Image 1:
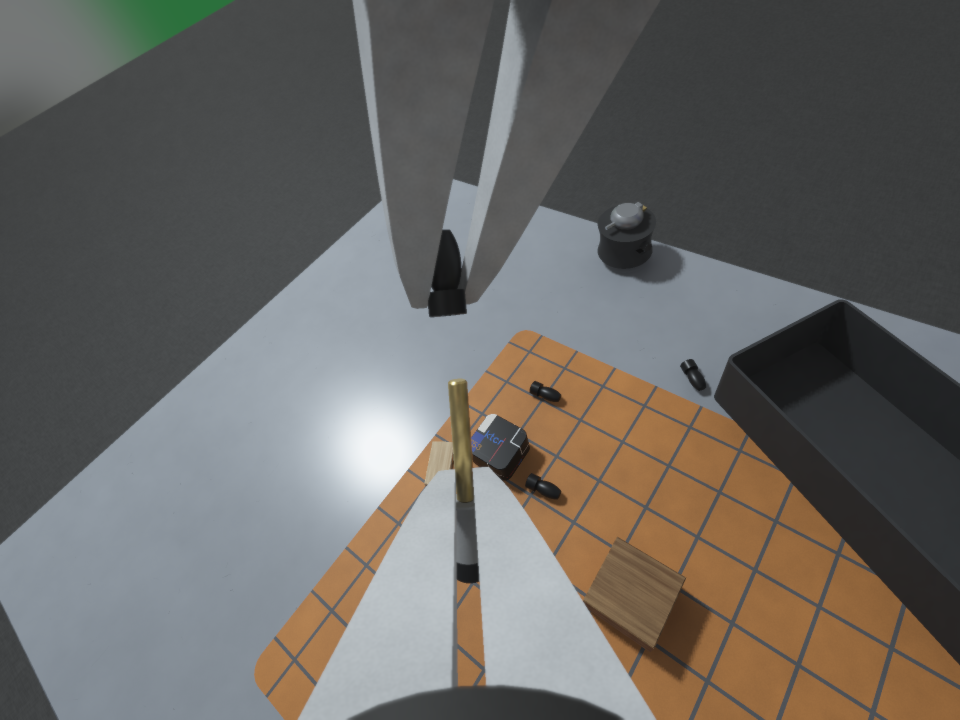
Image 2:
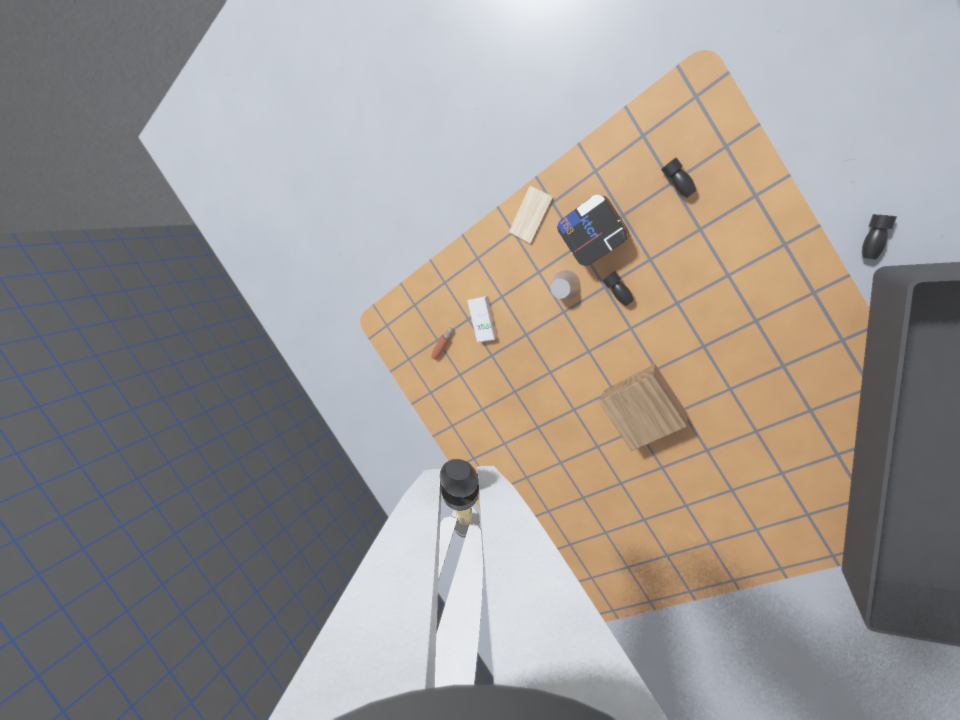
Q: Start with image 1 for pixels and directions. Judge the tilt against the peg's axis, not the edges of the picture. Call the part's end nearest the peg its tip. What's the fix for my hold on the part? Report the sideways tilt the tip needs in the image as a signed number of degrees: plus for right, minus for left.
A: -2°

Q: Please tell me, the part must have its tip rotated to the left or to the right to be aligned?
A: To the left.

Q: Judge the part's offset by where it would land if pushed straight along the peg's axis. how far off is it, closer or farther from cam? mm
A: farther, 3 mm

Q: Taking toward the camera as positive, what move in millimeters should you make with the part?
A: 3 mm

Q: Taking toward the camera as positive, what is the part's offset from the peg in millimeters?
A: -3 mm

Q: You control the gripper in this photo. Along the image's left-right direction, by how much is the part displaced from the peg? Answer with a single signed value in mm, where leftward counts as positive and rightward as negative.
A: +1 mm

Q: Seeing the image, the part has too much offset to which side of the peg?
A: The left

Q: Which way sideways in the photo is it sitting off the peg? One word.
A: left

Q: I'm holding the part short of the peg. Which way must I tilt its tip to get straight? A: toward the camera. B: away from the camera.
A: B

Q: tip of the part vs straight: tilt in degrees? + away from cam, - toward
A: -5°
